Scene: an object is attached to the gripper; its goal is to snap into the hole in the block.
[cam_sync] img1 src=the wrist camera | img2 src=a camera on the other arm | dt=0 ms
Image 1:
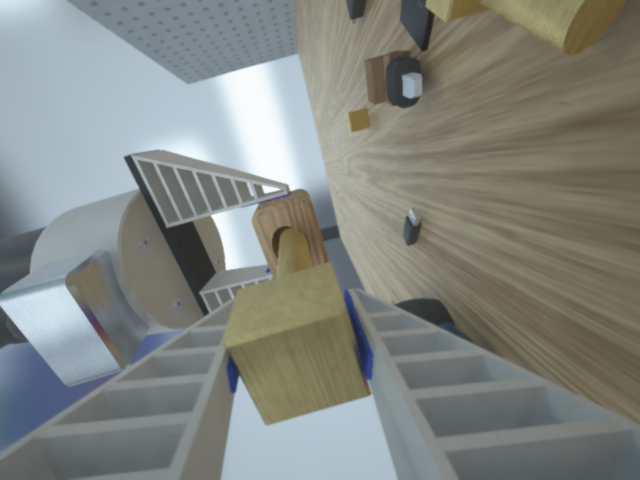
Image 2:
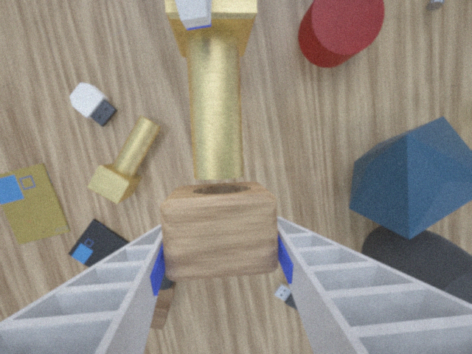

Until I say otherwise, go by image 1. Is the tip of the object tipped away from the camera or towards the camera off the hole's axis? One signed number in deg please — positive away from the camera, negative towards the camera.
0

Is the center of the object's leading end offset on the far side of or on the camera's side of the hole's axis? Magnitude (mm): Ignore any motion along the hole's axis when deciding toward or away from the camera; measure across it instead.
1.4 mm to the camera's side

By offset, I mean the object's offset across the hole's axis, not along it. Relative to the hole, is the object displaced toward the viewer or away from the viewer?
Toward the viewer

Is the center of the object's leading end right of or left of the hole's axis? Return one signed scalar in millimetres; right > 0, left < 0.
2.2

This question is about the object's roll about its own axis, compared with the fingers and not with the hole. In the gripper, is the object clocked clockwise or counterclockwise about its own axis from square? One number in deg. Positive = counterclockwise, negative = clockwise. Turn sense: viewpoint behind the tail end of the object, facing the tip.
14

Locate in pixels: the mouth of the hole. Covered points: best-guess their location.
[288, 246]

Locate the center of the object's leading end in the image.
[294, 247]

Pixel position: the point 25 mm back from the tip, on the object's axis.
[295, 276]

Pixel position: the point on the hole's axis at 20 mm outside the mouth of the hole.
[288, 267]

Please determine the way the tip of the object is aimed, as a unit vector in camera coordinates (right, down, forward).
[-0.08, -0.34, 0.94]

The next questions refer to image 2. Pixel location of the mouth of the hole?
[222, 189]

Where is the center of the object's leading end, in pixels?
[219, 177]

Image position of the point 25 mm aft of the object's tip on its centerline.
[215, 103]

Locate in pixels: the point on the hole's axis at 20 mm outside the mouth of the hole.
[218, 129]

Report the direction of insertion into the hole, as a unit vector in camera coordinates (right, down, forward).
[0.05, 0.99, 0.11]

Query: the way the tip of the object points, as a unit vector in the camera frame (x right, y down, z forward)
[0.04, 0.99, 0.10]

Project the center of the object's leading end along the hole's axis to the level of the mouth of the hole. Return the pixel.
[219, 188]

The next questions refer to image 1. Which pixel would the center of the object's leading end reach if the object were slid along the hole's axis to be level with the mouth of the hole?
[293, 243]

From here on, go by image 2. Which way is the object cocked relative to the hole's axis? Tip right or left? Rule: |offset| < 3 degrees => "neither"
neither

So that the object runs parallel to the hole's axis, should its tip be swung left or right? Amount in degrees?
0 degrees
